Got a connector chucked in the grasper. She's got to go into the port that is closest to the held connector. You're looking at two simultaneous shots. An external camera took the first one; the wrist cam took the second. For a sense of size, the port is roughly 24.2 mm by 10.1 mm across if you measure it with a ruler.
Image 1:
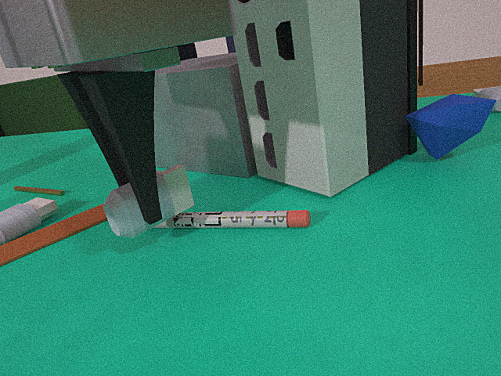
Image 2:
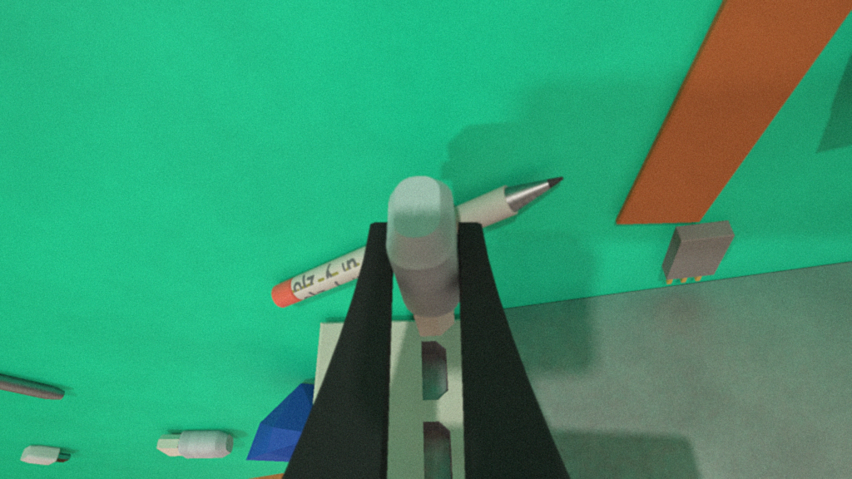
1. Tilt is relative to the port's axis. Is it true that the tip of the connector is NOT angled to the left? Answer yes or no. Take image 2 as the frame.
yes
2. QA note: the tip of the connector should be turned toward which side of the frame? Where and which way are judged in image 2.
Left
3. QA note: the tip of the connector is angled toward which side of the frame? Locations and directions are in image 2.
Right
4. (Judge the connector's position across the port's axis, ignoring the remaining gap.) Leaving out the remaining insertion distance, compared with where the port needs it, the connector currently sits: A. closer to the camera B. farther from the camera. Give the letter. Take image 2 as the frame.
A
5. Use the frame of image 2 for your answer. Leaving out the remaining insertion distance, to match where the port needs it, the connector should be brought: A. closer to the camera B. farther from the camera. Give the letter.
B
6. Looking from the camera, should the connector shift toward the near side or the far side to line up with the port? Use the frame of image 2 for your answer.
Far side
